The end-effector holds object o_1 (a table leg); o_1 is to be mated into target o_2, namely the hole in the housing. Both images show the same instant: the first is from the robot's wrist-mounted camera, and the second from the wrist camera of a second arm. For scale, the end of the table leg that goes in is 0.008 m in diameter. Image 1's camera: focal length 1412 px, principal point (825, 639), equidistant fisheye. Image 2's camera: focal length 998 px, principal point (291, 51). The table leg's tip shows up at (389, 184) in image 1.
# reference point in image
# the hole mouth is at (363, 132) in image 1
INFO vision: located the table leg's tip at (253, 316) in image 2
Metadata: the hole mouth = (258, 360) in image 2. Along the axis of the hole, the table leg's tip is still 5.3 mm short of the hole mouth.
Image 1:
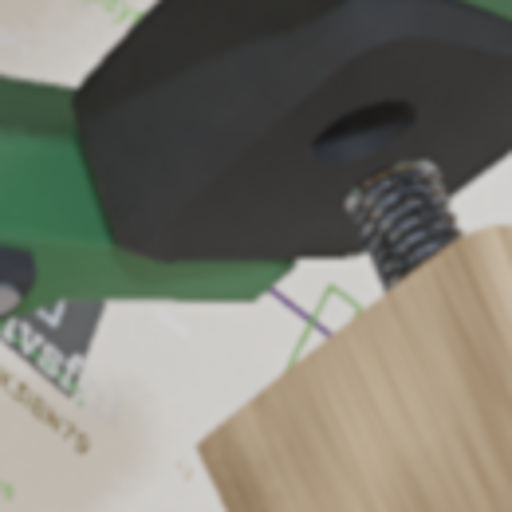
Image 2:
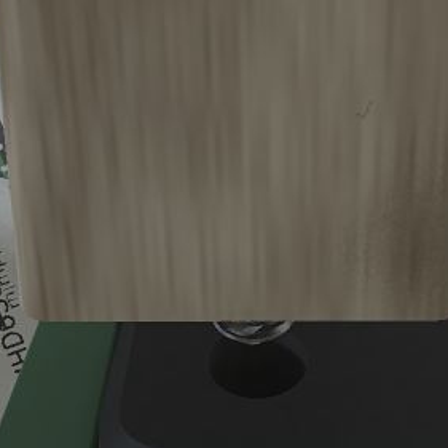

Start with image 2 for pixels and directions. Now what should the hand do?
It's lined up and straight, so slide it straight in.
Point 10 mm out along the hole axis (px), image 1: (407, 236)
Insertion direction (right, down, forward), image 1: [-0.43, -0.90, -0.04]
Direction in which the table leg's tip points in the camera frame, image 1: [-0.43, -0.90, -0.04]
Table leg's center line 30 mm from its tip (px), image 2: (245, 21)
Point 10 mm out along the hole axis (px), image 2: (256, 276)
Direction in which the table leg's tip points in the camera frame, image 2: [0.00, 0.89, 0.45]
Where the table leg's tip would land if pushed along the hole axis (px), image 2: (254, 359)
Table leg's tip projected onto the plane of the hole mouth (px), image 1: (366, 130)
